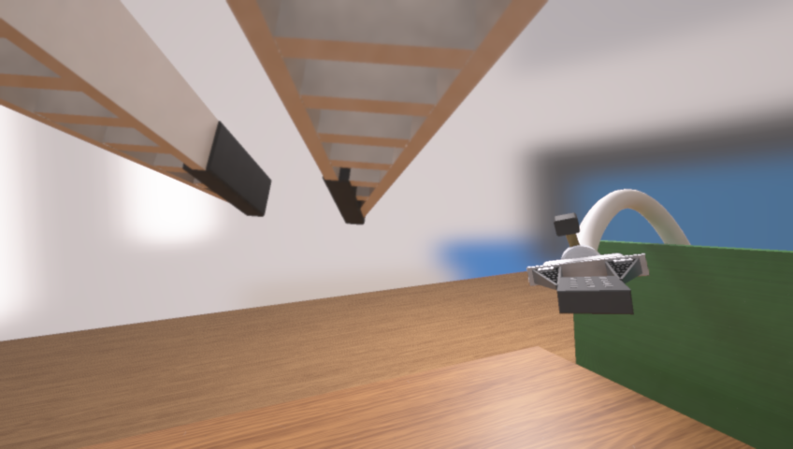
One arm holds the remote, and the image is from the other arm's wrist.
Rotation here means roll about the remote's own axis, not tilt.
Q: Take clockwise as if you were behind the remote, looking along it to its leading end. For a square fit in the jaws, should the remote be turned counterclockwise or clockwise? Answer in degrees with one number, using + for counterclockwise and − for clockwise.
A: -4
